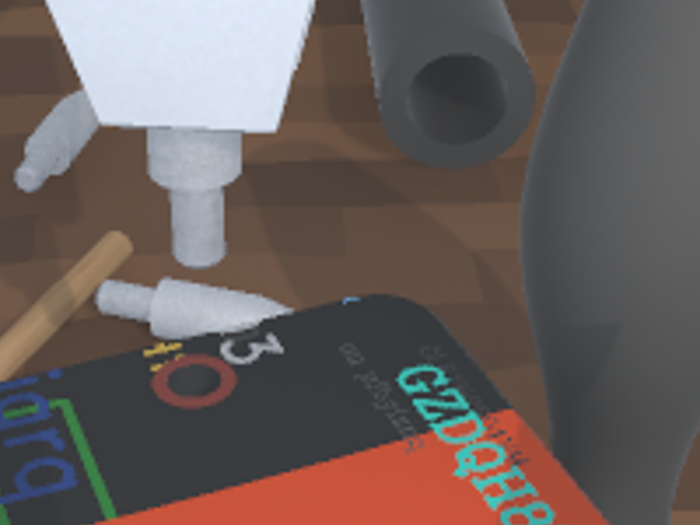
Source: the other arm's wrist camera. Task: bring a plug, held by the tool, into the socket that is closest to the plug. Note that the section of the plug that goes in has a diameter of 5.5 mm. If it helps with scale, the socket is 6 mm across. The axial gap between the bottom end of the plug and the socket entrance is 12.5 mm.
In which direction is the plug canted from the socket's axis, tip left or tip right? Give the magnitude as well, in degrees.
1° left
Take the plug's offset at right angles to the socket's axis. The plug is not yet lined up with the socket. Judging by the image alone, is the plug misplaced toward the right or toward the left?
Toward the right
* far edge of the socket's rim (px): [193, 364]
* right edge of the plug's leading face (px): [217, 258]
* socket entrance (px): [194, 381]
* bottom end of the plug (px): [199, 259]
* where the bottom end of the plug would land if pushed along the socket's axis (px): [205, 352]
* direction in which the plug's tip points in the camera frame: [0.02, 0.86, 0.51]
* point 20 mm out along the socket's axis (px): [182, 225]
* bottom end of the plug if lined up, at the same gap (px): [187, 286]
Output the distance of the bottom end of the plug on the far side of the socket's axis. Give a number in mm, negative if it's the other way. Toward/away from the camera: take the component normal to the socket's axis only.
5
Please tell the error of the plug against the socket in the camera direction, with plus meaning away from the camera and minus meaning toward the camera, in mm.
+5 mm
